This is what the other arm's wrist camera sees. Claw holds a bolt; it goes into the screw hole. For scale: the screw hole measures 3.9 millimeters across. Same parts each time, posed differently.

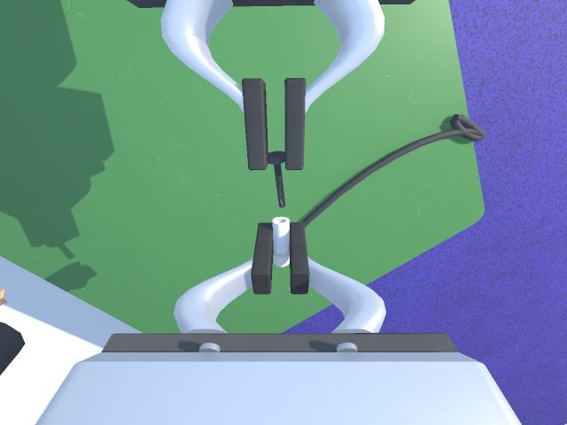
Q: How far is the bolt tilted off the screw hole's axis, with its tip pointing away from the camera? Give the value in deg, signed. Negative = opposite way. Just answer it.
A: +7
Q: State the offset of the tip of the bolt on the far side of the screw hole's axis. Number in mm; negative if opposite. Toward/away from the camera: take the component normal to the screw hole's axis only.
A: +1.2
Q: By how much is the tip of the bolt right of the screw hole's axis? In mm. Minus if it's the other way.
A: +0.7
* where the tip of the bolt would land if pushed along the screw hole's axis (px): [282, 219]
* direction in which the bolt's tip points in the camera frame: [0.10, 0.84, 0.53]
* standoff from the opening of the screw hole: 6.3 mm

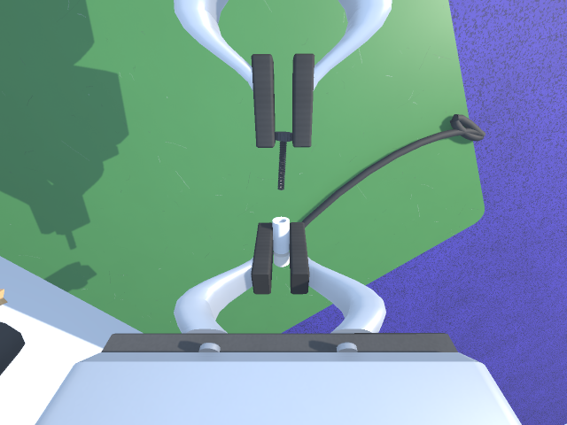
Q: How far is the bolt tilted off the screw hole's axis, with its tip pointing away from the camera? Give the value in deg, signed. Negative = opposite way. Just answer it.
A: 0
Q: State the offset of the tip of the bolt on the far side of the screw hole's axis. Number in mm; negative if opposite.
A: +3.7
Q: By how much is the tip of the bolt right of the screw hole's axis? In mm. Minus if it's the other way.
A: +0.2
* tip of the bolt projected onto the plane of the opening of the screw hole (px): [281, 216]
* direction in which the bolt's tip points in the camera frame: [-0.05, 0.90, 0.43]
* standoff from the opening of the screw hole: 13.3 mm

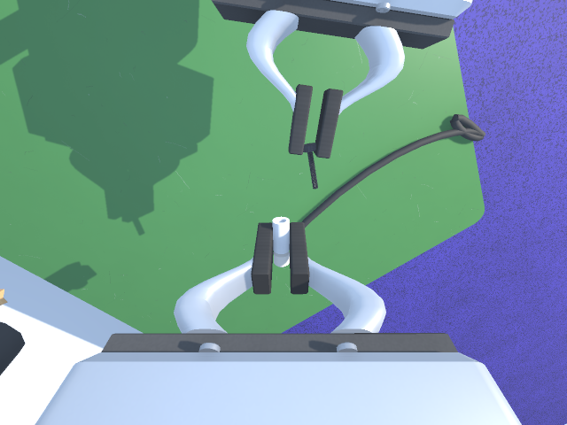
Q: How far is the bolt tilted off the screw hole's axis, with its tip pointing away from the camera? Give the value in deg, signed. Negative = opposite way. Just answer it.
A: +3
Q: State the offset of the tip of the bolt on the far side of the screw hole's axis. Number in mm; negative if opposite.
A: +28.5
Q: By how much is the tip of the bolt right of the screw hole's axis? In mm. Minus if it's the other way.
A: +16.3
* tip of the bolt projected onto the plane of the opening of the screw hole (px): [315, 197]
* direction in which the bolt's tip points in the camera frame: [0.20, 0.87, 0.44]
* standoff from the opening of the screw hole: 5.5 mm

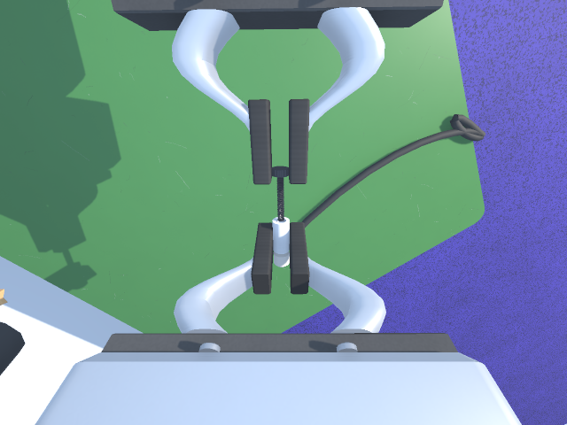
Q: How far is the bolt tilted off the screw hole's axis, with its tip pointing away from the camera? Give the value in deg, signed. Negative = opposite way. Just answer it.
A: 0
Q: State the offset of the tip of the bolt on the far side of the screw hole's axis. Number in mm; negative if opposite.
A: 0.0
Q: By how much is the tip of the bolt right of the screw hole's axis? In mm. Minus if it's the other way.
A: 0.0
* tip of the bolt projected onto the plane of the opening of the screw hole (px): [281, 220]
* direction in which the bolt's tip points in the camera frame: [0.01, 0.91, 0.42]
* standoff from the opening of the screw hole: 0.1 mm

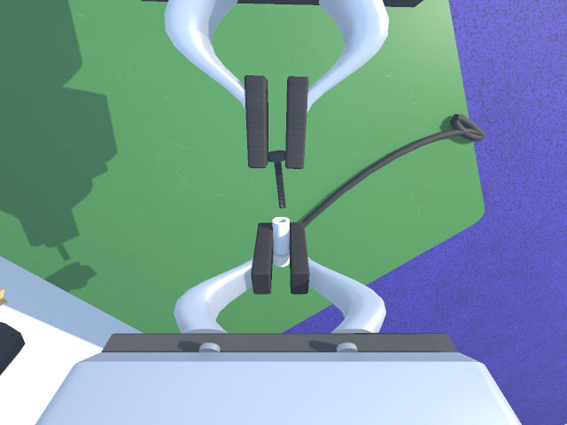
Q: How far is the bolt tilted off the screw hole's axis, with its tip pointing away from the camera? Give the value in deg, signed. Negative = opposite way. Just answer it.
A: +1
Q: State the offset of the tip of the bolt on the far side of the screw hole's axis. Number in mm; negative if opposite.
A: -0.9
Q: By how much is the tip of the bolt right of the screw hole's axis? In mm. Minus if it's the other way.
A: +0.8
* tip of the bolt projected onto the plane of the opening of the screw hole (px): [282, 221]
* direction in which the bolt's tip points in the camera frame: [0.10, 0.89, 0.44]
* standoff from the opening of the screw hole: 6.7 mm

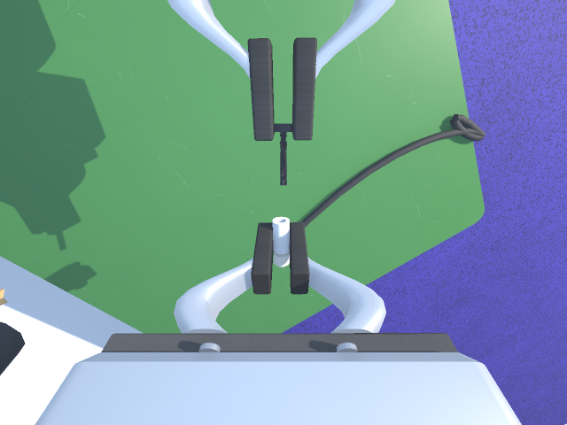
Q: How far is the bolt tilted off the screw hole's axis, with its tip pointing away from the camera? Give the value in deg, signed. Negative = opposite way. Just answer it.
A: -4
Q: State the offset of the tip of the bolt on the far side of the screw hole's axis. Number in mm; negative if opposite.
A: -1.0
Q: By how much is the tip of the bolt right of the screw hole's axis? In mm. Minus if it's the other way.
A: +1.3
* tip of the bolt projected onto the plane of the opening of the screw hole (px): [283, 221]
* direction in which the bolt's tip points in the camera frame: [0.00, 0.93, 0.36]
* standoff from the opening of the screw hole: 16.7 mm

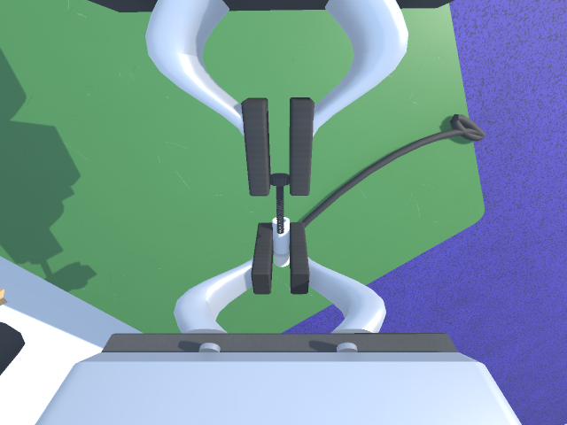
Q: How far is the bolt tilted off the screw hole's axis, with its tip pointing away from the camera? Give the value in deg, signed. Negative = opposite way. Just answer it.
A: 0
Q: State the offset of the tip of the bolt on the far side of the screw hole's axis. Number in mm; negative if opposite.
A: -10.7
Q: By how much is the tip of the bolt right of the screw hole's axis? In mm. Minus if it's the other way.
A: -0.3
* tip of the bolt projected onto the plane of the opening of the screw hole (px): [280, 232]
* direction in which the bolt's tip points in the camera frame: [0.01, 0.91, 0.42]
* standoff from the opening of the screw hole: 0.2 mm

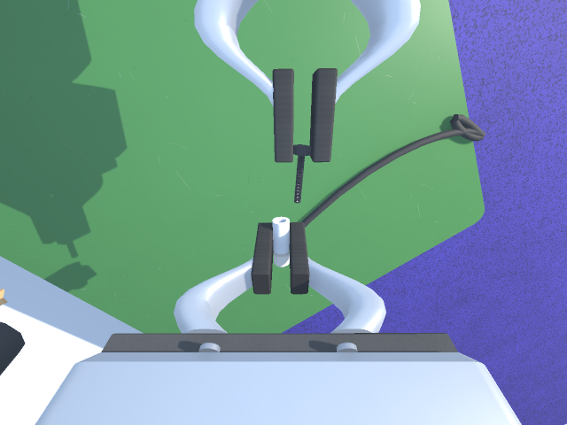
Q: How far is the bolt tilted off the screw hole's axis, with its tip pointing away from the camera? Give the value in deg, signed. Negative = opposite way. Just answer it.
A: +2
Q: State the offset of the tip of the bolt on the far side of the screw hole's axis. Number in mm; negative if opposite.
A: +0.2
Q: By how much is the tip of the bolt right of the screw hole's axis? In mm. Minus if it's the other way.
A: +7.0
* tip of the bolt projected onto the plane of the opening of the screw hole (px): [296, 220]
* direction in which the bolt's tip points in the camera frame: [-0.05, 0.89, 0.45]
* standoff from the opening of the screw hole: 8.7 mm
